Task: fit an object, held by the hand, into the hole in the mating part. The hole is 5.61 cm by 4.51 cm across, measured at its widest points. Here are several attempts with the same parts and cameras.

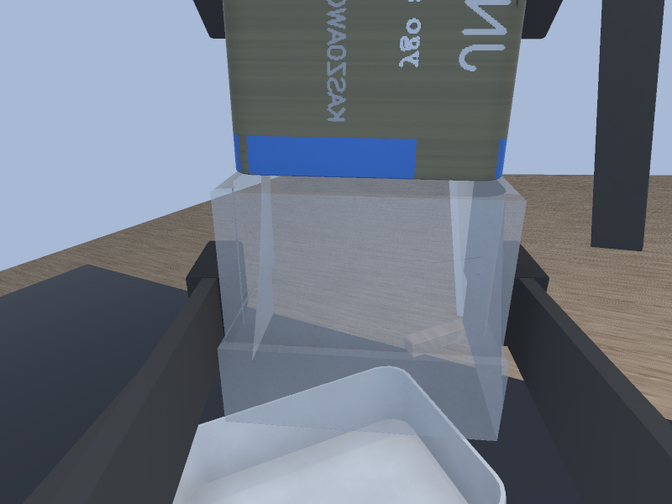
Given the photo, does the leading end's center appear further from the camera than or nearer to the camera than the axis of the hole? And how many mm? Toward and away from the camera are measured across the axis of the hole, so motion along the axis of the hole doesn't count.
0.0 mm
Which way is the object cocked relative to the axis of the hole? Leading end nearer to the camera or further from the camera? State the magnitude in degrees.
0°
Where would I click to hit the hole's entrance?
(368, 168)
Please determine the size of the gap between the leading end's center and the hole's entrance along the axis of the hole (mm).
2.7 mm

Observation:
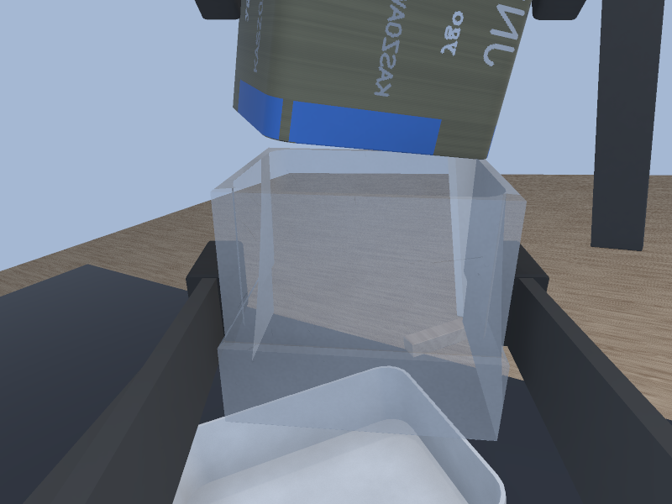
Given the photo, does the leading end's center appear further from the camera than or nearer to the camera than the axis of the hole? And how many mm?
Further, 6.9 mm
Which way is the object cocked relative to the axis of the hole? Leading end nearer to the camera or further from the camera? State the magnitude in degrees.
0°
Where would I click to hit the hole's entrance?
(368, 168)
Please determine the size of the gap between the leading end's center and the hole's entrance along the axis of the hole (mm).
7.6 mm

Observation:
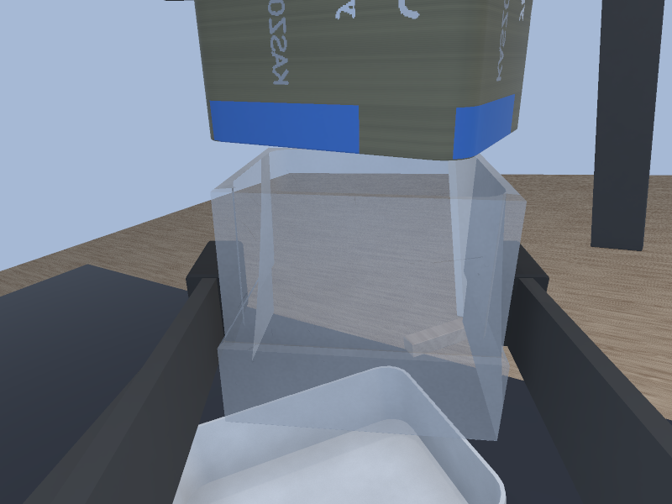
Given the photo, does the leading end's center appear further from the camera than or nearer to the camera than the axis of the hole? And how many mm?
Nearer, 10.3 mm
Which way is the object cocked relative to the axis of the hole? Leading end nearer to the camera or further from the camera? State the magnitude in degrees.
0°
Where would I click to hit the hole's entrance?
(368, 168)
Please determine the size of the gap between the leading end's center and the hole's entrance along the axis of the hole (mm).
9.7 mm

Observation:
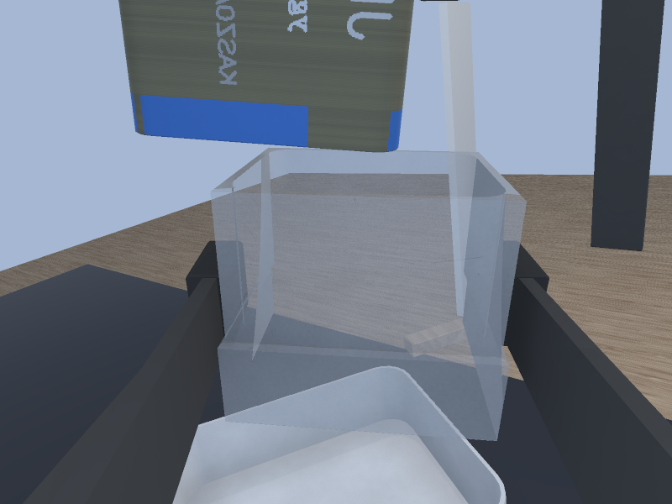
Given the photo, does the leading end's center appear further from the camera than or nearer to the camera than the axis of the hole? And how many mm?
Further, 3.0 mm
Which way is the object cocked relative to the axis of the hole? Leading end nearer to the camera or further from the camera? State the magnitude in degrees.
Further, 3°
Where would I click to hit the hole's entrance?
(368, 168)
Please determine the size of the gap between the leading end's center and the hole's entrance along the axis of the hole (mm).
9.6 mm

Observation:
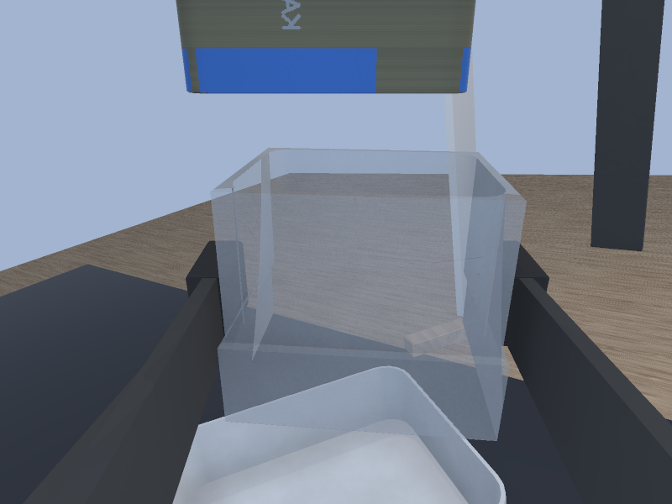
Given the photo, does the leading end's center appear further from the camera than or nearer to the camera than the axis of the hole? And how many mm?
Further, 0.9 mm
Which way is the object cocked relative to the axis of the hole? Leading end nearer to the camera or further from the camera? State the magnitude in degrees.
0°
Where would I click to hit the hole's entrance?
(368, 168)
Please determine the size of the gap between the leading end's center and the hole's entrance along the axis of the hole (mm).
18.3 mm

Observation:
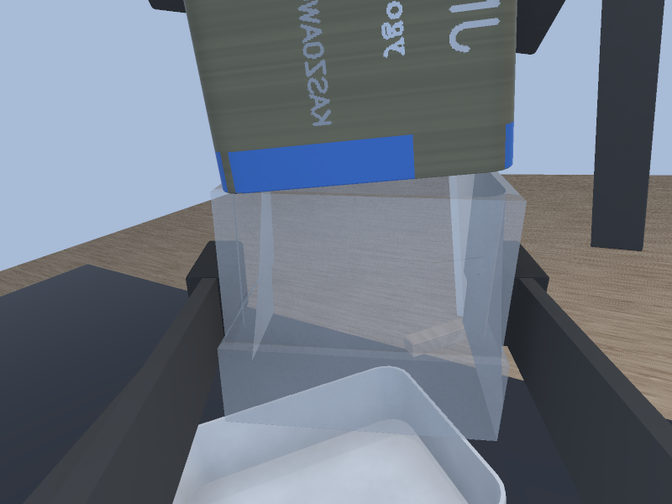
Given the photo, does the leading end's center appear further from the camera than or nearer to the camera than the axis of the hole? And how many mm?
Nearer, 8.3 mm
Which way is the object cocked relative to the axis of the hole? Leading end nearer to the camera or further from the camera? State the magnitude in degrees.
0°
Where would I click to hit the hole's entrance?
(368, 168)
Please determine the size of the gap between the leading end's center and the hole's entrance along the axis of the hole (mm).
3.8 mm
